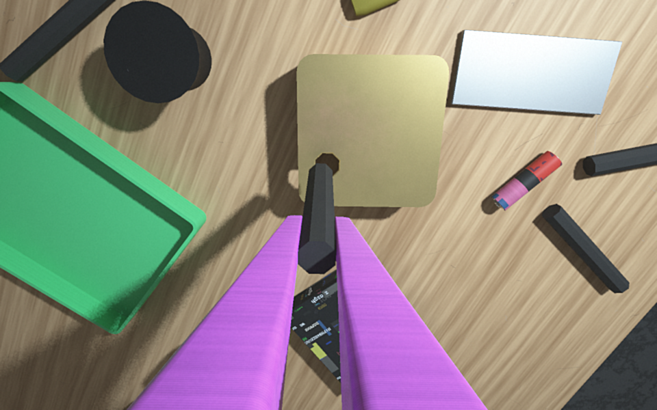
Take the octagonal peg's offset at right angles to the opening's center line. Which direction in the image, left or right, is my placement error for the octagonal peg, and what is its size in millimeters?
Left, 3.6 mm
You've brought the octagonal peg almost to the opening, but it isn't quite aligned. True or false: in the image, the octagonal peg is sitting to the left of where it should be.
True
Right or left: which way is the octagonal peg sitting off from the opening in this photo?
left
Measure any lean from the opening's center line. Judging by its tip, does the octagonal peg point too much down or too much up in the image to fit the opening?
up
